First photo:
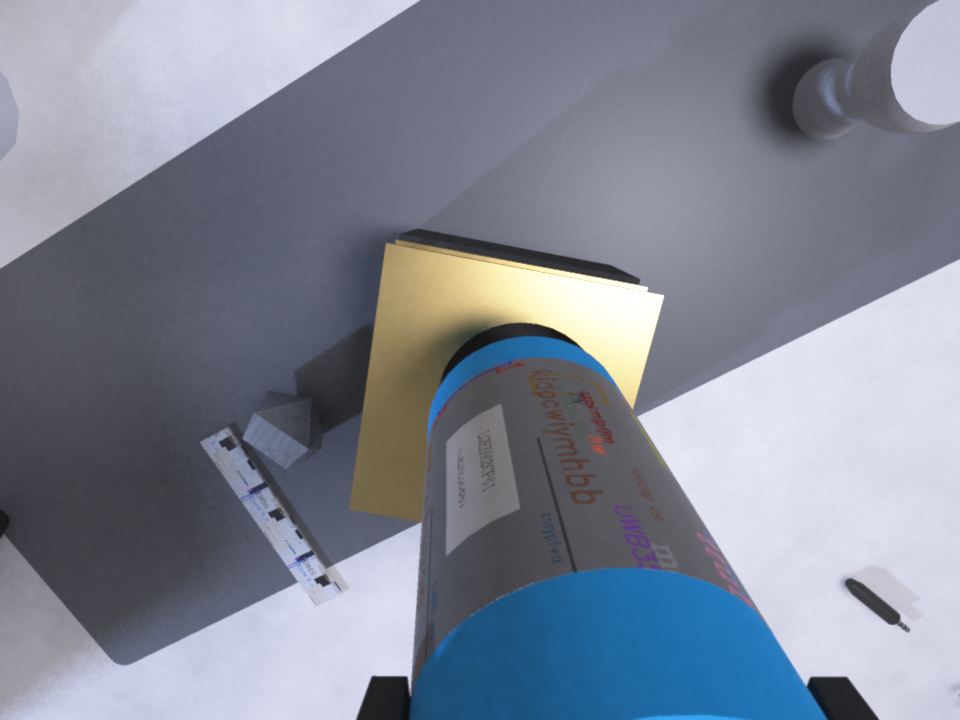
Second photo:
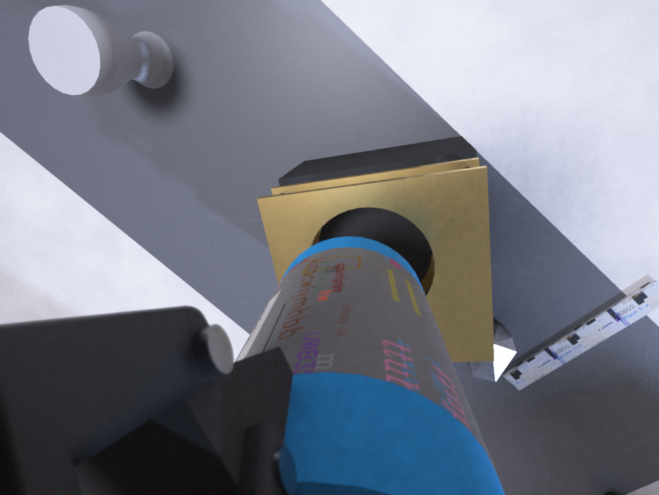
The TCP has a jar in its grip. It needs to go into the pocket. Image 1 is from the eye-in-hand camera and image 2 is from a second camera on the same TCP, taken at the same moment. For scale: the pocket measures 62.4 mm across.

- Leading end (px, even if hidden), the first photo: (525, 424)
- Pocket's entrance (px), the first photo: (519, 404)
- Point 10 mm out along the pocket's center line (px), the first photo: (521, 413)
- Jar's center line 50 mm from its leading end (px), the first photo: (552, 531)
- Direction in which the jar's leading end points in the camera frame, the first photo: [-0.05, -0.39, 0.92]
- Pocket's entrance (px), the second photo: (369, 268)
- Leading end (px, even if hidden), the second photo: (350, 305)
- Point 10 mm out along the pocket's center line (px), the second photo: (367, 277)
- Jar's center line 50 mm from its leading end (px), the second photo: (345, 376)
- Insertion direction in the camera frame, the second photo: [0.19, -0.38, 0.91]
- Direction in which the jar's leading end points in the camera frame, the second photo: [0.08, -0.27, 0.96]
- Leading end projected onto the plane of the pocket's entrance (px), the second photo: (359, 270)
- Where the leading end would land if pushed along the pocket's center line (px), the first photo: (520, 390)

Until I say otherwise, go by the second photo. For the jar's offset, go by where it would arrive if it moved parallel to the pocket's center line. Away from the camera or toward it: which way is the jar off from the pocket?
away

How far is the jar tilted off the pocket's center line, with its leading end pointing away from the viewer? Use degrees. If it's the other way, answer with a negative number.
+8

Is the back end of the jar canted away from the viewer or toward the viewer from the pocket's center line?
Toward

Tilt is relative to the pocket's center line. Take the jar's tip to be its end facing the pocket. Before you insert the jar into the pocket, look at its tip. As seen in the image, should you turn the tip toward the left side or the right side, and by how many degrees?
The right side, 5 degrees

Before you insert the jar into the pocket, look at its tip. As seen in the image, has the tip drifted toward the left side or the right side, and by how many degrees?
The left side, 5 degrees
